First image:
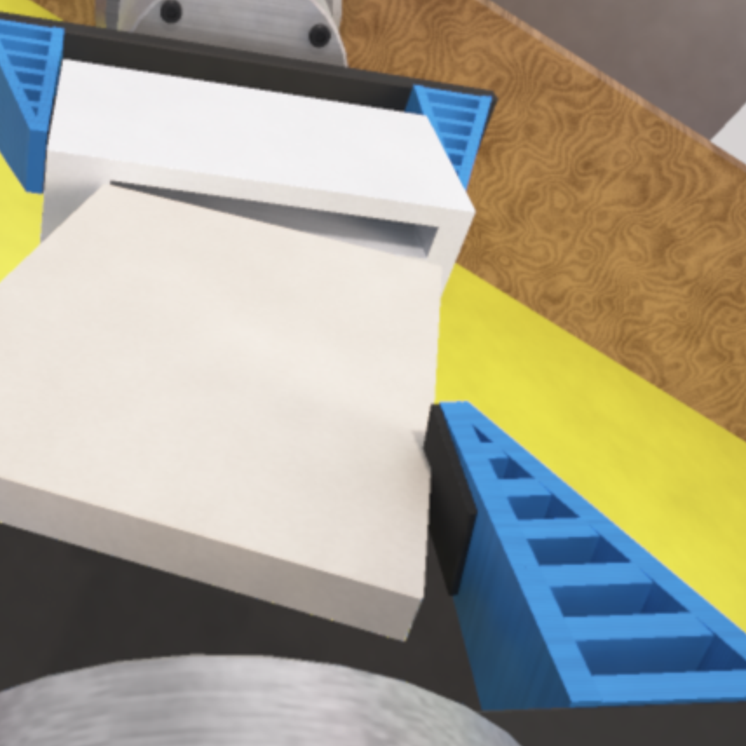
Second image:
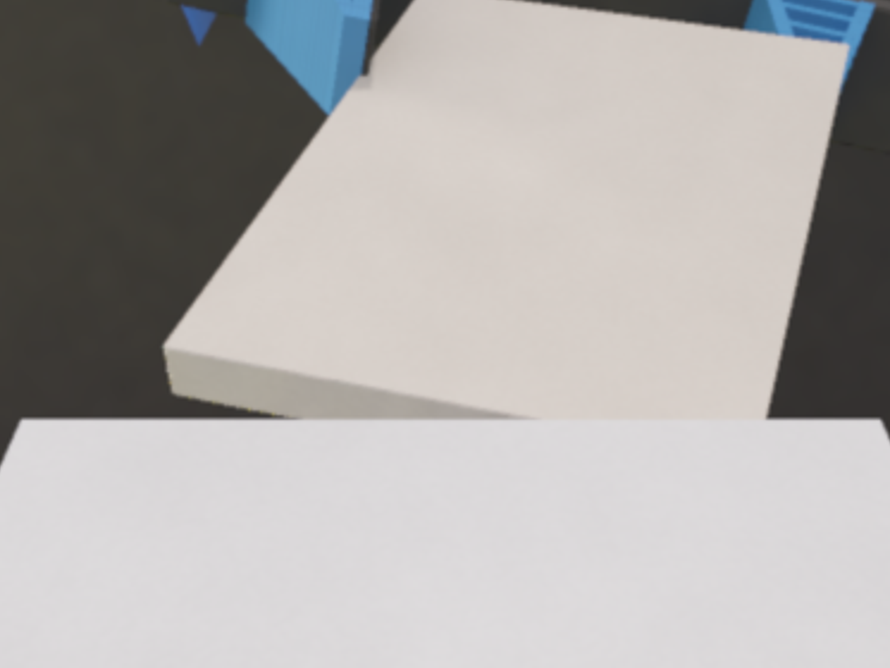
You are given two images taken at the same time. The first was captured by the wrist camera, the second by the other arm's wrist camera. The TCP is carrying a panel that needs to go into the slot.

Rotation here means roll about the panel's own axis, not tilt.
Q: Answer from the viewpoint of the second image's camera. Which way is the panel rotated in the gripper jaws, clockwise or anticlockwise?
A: Anticlockwise

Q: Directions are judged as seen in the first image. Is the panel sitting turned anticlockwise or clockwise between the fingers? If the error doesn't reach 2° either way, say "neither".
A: Clockwise

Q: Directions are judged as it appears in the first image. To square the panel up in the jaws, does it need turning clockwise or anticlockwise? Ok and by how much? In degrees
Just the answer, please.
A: 12° anticlockwise
